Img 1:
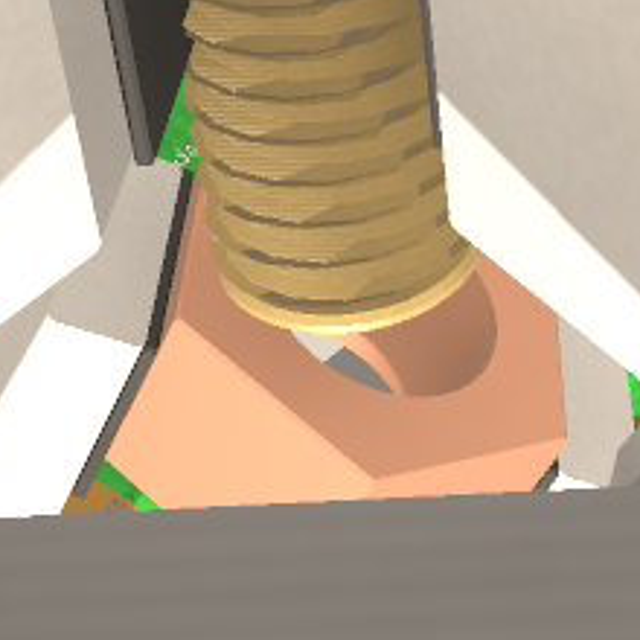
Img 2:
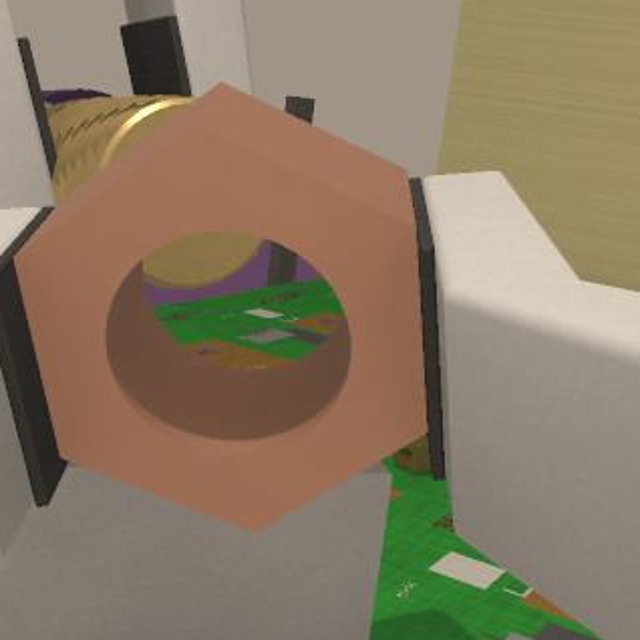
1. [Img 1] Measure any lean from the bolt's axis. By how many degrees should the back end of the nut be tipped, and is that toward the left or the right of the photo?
28°, toward the right.
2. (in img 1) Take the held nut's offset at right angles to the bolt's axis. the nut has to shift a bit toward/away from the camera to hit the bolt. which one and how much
toward, 7.1 mm
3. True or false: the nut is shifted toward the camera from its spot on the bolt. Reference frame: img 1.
False
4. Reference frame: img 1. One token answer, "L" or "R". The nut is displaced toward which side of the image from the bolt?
R
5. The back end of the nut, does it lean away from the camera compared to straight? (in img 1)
Yes
